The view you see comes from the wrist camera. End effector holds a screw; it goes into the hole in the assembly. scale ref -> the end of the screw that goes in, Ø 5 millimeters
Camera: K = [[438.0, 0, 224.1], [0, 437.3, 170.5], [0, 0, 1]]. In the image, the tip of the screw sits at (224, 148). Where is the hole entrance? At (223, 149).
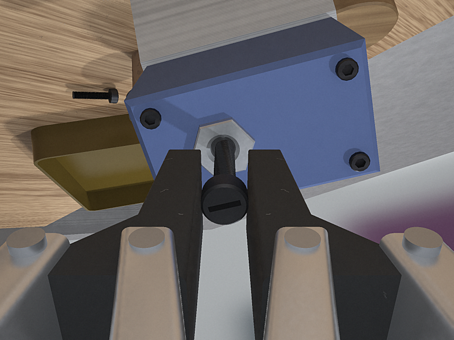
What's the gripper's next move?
Move the screw 0.6 mm farther from the camera. Then push it straight in.
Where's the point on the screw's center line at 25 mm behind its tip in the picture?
(224, 198)
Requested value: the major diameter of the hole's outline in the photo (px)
26 px
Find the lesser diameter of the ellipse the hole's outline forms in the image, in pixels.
23 px
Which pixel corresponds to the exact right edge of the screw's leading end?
(234, 148)
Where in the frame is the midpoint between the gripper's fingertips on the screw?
(224, 191)
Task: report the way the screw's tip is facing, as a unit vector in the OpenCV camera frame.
[0.00, -0.45, 0.89]
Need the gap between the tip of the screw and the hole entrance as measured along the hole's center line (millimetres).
0.1 mm
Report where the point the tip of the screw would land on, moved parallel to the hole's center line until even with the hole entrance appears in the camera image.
(224, 147)
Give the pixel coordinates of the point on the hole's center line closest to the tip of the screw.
(223, 150)
